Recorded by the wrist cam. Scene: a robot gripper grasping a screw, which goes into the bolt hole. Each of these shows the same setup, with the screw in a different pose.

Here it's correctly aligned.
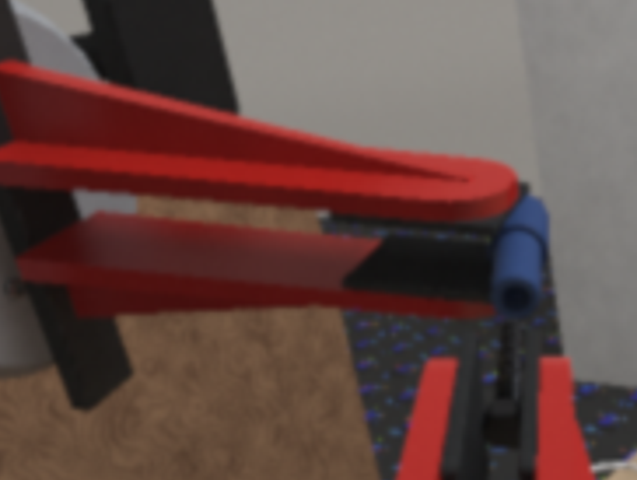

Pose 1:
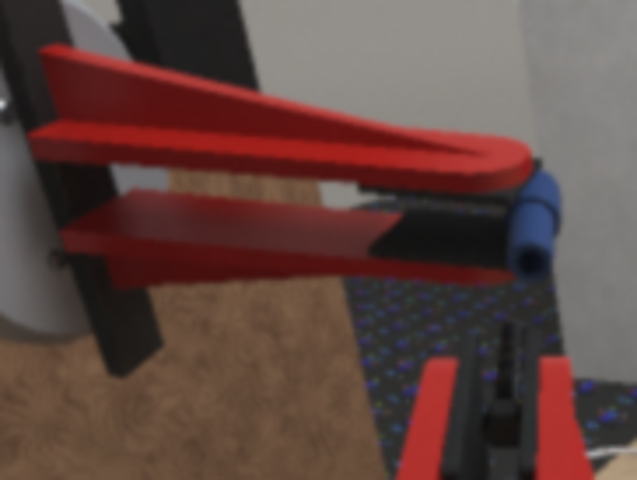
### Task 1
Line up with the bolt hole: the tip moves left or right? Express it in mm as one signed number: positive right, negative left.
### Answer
+2
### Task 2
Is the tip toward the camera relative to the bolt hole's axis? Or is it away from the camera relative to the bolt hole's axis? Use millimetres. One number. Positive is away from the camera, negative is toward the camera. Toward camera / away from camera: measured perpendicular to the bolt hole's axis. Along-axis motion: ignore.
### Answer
0
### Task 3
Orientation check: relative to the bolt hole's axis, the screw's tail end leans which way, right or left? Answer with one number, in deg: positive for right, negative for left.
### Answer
0
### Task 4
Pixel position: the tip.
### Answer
(512, 329)
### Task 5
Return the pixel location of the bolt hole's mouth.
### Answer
(530, 262)
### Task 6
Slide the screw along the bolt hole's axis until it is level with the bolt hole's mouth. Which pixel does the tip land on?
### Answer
(518, 260)
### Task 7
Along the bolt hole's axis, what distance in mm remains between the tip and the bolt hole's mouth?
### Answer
28 mm

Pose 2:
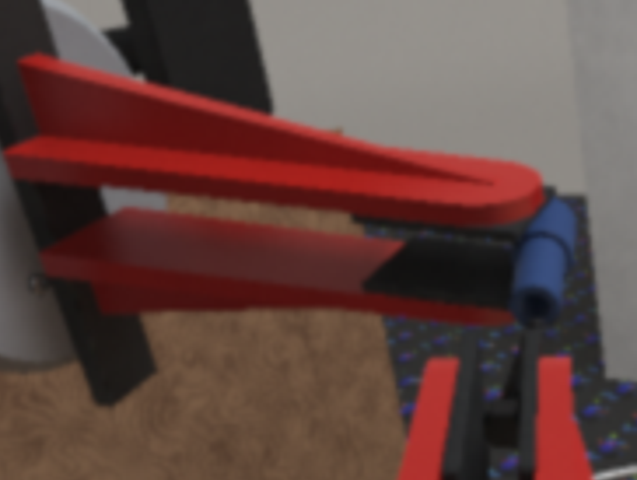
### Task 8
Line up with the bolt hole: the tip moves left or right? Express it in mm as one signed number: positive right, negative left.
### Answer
-1
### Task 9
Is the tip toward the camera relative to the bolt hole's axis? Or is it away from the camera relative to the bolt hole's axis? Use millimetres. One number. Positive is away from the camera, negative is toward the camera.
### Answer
+1
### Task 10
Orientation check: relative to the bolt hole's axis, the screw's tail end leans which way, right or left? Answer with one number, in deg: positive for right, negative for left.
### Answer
-5
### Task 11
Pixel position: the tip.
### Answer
(537, 328)
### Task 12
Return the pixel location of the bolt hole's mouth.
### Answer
(535, 307)
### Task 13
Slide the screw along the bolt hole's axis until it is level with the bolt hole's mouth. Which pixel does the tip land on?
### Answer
(539, 313)
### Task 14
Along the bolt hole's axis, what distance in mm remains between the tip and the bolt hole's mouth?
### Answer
6 mm
